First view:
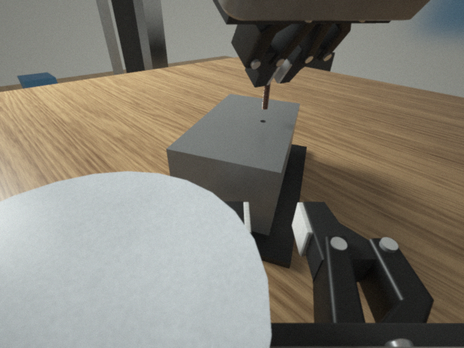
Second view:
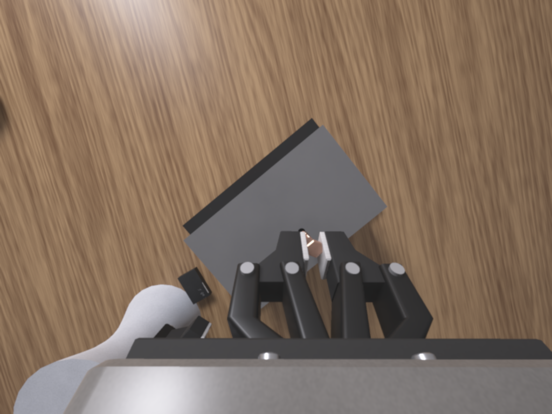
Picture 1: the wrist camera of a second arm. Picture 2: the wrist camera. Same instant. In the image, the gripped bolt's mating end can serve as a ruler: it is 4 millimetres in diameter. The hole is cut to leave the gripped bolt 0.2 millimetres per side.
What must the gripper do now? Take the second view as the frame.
It's lined up and straight, so push it straight in.
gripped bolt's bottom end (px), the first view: (264, 108)
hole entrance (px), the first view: (263, 121)
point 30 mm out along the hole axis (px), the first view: (269, 74)
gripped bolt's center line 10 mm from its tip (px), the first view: (266, 93)
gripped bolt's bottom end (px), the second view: (304, 234)
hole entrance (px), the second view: (301, 231)
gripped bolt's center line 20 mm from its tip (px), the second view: (310, 243)
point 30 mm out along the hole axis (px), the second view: (311, 244)
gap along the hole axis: 8.7 mm
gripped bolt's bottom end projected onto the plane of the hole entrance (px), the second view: (301, 231)
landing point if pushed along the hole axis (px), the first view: (263, 121)
